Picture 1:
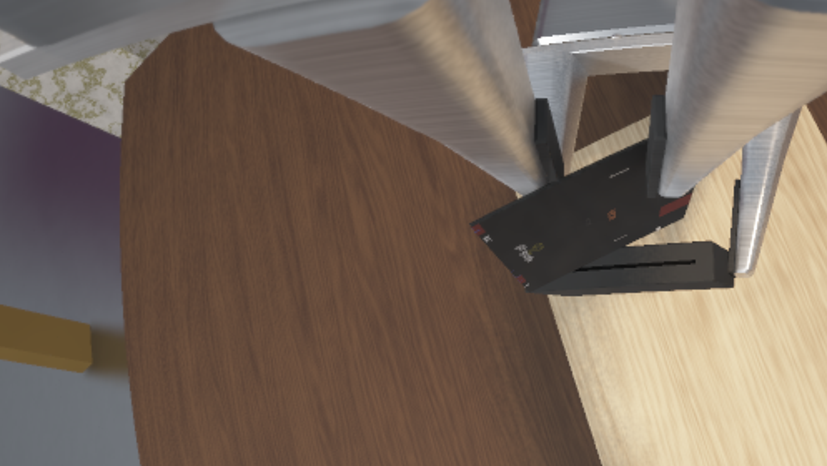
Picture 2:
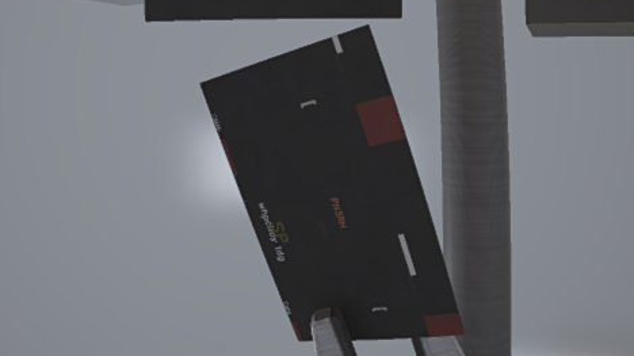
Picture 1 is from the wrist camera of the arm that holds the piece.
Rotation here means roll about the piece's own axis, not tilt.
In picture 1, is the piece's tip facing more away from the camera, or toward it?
away

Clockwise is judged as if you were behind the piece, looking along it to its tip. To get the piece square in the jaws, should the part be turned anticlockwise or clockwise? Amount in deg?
clockwise, 25 degrees
